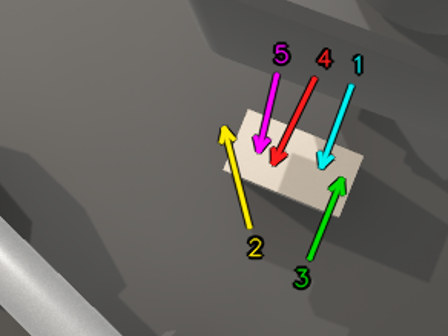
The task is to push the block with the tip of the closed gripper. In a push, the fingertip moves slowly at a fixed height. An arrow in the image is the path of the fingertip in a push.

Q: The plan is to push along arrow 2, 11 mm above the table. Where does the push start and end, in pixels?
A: From (249, 227) to (224, 128)

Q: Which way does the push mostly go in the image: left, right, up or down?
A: up

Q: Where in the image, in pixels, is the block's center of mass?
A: (292, 165)

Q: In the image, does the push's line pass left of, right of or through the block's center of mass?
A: Left of it

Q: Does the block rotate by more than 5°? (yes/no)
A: yes
